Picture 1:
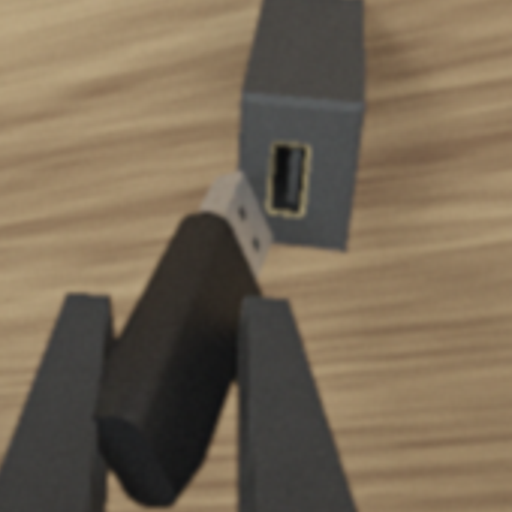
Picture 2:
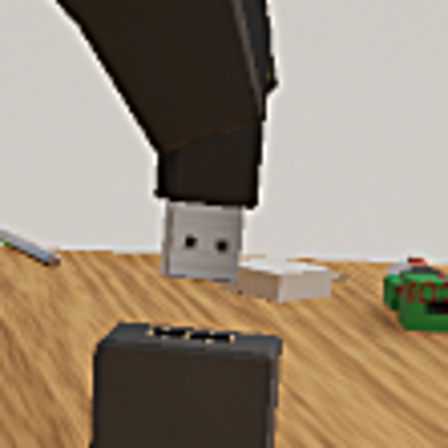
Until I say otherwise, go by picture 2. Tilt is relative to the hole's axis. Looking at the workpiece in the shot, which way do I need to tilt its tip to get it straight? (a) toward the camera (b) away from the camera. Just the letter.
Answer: b
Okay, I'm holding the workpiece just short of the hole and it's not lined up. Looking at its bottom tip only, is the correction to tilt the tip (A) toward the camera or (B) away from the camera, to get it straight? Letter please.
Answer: B
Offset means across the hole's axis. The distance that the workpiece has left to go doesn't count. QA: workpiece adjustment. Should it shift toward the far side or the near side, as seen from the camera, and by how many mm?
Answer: Near side, 5.6 mm
